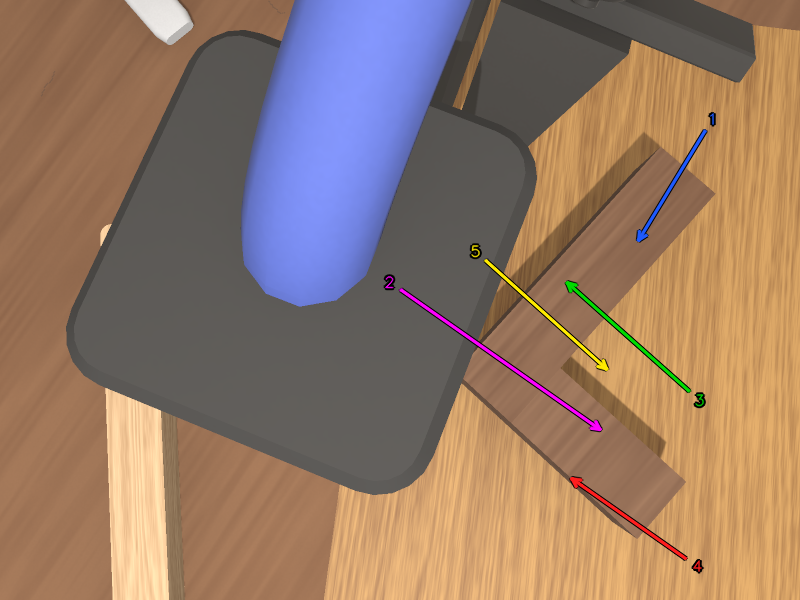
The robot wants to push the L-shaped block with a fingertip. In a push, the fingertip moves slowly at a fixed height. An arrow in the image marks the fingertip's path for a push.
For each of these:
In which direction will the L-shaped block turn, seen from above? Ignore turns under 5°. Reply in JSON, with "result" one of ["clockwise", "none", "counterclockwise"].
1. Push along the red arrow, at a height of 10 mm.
{"result": "clockwise"}
